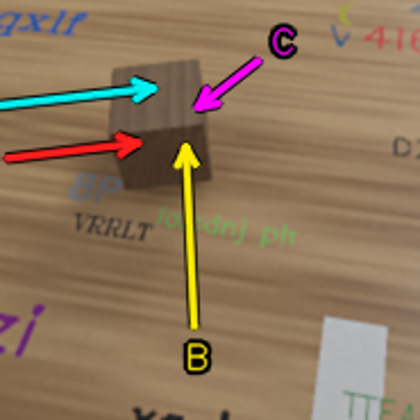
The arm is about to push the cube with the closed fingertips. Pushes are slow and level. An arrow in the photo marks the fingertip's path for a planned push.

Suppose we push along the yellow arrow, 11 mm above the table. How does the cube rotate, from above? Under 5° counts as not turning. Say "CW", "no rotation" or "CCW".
CCW

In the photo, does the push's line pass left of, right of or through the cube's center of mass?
Right of it

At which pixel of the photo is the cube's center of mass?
(162, 124)

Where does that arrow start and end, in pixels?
From (194, 326) to (185, 147)
